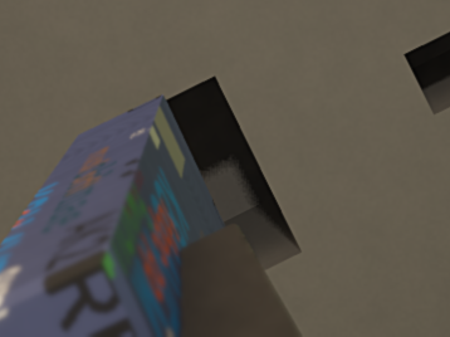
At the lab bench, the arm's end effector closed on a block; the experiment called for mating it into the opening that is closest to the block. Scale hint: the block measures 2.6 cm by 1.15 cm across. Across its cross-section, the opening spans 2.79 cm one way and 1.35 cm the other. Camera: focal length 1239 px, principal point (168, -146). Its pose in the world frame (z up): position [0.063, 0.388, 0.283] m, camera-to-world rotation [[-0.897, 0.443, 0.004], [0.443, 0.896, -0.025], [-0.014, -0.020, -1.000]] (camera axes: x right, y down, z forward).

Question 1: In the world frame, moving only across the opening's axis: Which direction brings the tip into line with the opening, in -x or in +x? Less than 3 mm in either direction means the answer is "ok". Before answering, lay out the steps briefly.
Move right ≈ 6.6 mm, along [-0.90, 0.44, 0.00]
Move down in the image ≈ 3.1 mm, along [0.44, 0.90, 0.00]
x: 6.6 × -0.9 + 3.1 × 0.44 = -4.6 mm
Answer: -x
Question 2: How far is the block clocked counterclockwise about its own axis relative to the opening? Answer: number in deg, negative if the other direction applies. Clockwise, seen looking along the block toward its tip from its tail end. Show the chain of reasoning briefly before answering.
Across its tip, its midline runs from (129, 228) to (203, 193)
Matched to the opening, that would run from (129, 229) to (203, 192)
So it's rolled about 1° clockwise
Answer: -1
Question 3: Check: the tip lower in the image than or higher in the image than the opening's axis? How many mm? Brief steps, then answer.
Tip at (166, 211), opening at (216, 184)
Gap along the axis ≈ 25.7 mm
Pushed straight in, it lands at (169, 162)
Its miss has a component of 21.5 px up in the image
Scale that way ≈ 7.04 px/mm
Offset = 21.5 / 7.04 = 3.1 mm
Answer: 3.1 mm higher
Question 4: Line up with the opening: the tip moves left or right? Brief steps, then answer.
Tip at (166, 211), opening at (216, 184)
Gap along the axis ≈ 25.7 mm
Pushed straight in, it lands at (169, 162)
Its miss has a component of 46.5 px left
Scale that way ≈ 7.0 px/mm
Offset = 46.5 / 7.0 = 6.6 mm
Answer: Right
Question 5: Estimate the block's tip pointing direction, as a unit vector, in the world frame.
[-0.01, 0.05, -1.00]
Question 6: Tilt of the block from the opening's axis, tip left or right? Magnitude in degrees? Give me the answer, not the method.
2° right
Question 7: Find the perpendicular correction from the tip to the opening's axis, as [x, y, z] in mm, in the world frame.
[-4.6, 5.7, 0.0]
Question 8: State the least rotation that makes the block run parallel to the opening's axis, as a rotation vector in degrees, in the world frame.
[-3, 0, 0]
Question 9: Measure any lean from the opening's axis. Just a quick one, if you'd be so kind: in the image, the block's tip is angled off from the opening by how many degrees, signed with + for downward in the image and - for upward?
+2°
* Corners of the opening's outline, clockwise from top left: (130, 117), (214, 75), (301, 252), (217, 293)
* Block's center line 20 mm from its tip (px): (158, 253)
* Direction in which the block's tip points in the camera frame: [0.04, 0.06, 1.00]
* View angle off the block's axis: 13°
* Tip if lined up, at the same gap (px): (221, 236)
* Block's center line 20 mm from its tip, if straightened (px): (163, 261)
